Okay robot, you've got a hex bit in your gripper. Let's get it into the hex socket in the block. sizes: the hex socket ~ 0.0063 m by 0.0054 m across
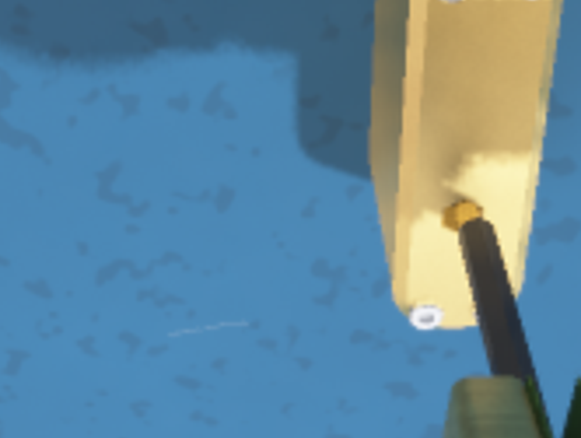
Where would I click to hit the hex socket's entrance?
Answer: [462, 217]
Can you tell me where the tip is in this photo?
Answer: [475, 229]
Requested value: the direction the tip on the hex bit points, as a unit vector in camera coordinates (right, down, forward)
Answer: [0.03, -0.63, 0.78]
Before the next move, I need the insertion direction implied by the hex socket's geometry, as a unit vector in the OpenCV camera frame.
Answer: [0.03, -0.63, 0.78]
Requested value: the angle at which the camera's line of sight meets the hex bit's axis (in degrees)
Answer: 41 degrees
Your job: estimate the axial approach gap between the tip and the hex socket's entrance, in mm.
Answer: 3.8 mm
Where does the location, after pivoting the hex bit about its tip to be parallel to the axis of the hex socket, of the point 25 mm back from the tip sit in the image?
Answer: [508, 354]
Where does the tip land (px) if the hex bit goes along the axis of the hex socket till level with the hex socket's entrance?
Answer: [470, 212]
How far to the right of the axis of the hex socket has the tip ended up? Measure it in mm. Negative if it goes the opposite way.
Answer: 1.2
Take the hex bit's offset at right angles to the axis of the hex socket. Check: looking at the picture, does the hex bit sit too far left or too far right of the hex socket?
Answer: Too far right
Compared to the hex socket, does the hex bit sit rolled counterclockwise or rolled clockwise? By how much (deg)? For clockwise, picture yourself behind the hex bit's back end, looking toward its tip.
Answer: Can't tell exactly from this view: somewhere between 13 degrees clockwise and 16 degrees counterclockwise. I'd look again from closer, or from another side.
